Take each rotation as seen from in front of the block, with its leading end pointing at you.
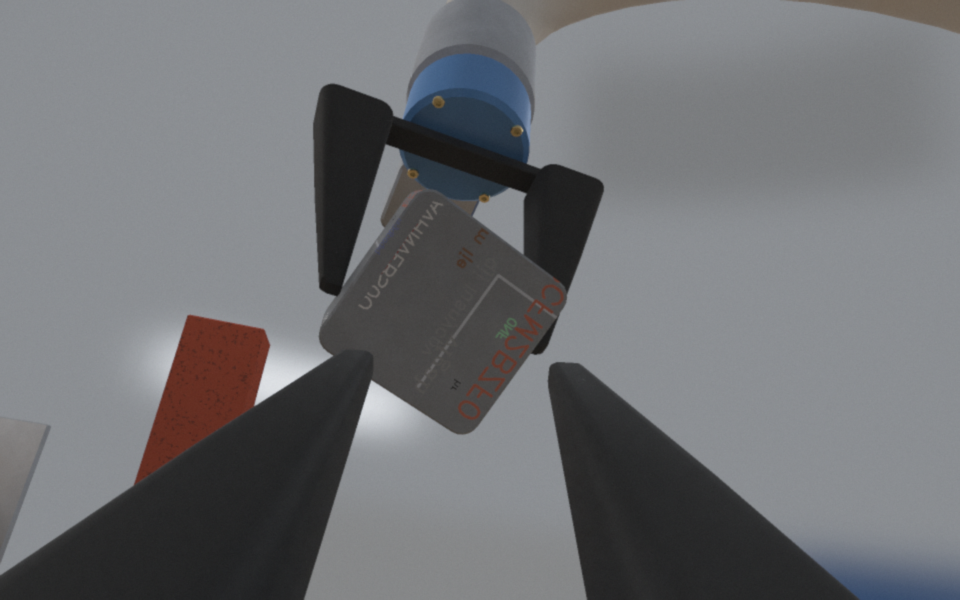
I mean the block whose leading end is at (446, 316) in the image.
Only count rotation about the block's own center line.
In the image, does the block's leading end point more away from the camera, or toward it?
toward
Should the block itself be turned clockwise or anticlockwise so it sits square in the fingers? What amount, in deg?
18.0° anticlockwise
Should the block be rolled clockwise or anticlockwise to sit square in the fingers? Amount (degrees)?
18.0° anticlockwise
